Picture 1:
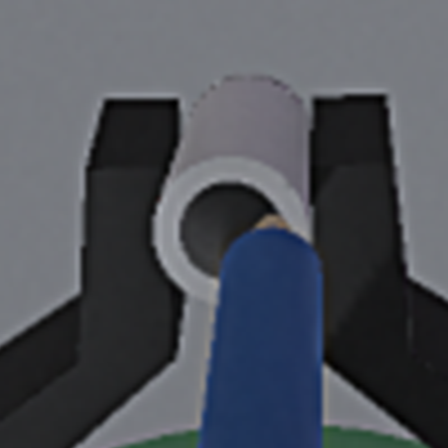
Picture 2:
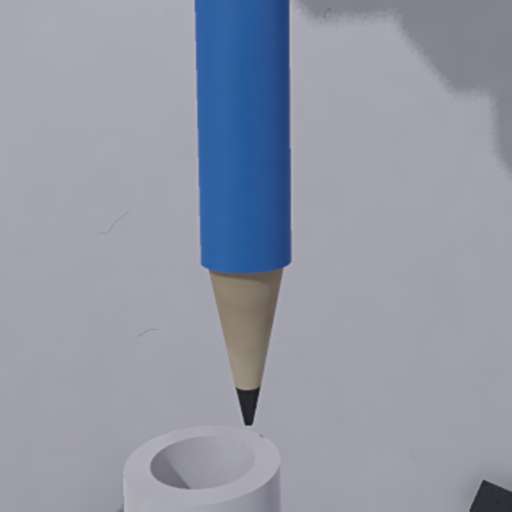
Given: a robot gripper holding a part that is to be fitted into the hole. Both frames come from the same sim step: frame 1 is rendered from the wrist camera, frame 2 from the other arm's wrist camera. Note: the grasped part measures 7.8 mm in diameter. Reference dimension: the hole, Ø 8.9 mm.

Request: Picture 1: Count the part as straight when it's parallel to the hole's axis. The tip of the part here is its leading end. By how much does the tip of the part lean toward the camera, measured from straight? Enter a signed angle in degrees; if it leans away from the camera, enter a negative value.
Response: 4°
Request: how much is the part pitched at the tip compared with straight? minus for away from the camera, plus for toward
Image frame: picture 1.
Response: +4°
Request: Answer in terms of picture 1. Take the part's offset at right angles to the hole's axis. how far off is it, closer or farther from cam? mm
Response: closer, 2.7 mm
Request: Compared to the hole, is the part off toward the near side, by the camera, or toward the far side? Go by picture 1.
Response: Toward the near side, 2.7 mm.
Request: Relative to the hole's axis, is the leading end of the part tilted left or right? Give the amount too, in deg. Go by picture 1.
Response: left, 1°
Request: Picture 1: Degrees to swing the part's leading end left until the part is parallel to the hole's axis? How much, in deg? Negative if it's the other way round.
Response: -1
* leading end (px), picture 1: (275, 213)
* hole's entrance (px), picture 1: (230, 231)
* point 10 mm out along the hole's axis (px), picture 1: (224, 264)
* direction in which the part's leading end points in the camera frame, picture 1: [-0.04, -0.23, 0.97]
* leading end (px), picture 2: (248, 423)
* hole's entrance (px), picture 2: (203, 460)
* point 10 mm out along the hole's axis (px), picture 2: (199, 343)
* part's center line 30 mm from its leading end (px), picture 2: (243, 80)
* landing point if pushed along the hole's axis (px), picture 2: (249, 446)
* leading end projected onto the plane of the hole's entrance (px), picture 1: (275, 207)
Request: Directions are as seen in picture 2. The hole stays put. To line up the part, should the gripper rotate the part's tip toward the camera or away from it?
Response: Rotate the tip 4° toward the camera.
